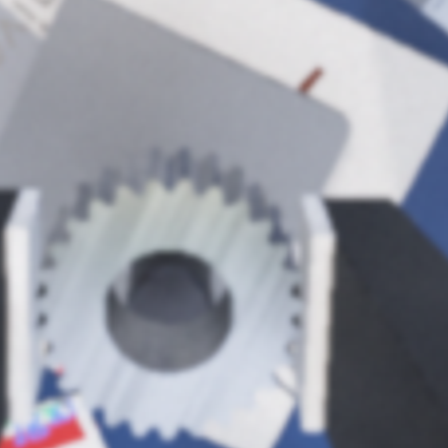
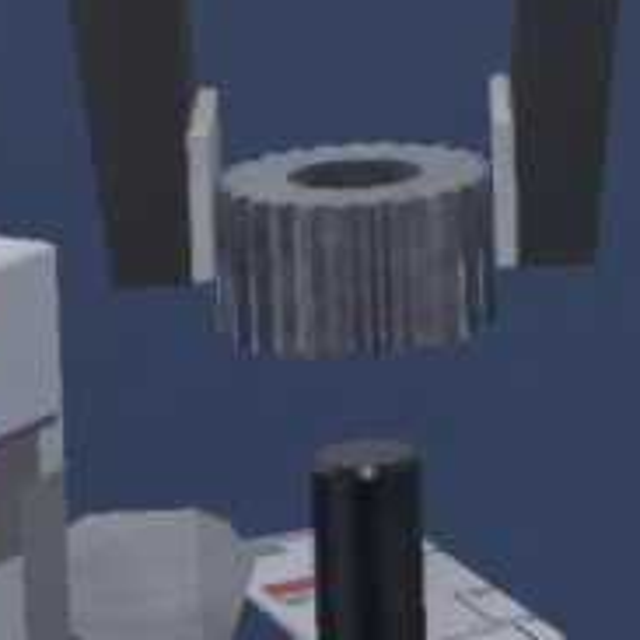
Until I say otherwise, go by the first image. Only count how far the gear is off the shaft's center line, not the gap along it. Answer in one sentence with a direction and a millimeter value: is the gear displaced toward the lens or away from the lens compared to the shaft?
It is displaced 12.3 mm toward the lens.

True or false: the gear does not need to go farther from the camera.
False
